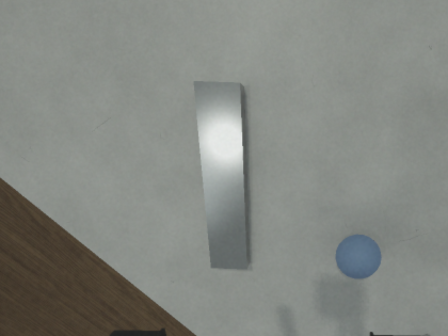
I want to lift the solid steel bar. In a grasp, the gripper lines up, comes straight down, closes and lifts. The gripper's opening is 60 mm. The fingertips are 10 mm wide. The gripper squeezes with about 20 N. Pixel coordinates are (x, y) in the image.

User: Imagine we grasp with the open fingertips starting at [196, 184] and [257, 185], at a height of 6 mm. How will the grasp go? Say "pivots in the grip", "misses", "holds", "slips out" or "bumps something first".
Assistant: holds
